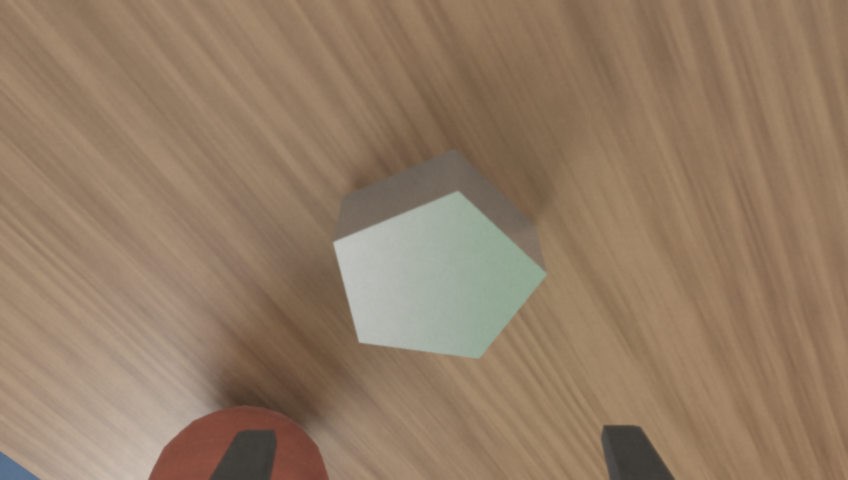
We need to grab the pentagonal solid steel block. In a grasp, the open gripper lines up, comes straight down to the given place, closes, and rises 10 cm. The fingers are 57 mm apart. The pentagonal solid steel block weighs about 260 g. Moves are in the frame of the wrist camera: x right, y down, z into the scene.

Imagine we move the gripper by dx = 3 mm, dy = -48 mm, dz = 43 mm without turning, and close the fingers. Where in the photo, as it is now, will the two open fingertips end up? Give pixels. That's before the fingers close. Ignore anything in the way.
(328, 184) and (567, 180)

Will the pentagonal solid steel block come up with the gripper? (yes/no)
no
